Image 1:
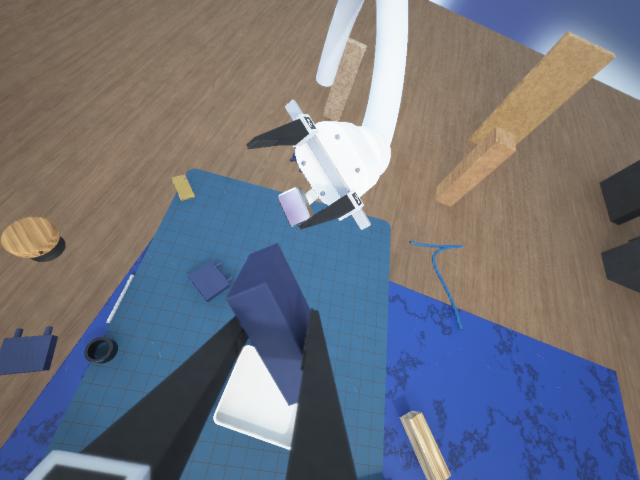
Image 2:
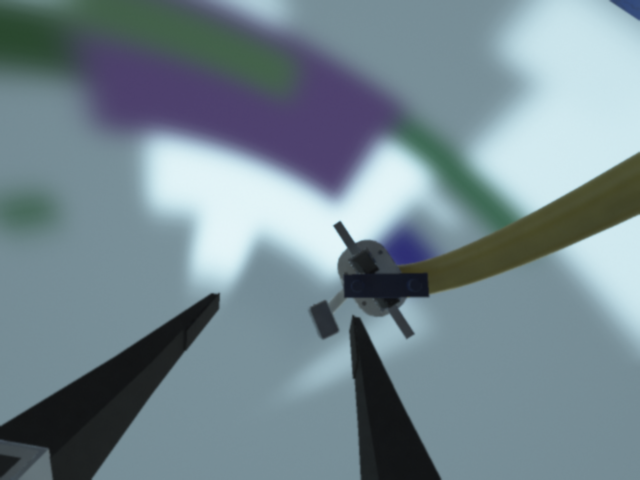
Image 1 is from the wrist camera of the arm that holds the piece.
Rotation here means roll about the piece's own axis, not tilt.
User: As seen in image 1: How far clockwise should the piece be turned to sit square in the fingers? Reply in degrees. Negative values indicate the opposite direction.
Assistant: 31
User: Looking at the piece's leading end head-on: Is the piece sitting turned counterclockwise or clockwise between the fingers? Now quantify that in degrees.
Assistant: clockwise, 31°
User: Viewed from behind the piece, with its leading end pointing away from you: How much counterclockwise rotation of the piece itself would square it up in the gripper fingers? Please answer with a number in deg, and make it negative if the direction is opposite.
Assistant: -31
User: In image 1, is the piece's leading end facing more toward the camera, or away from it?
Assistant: away
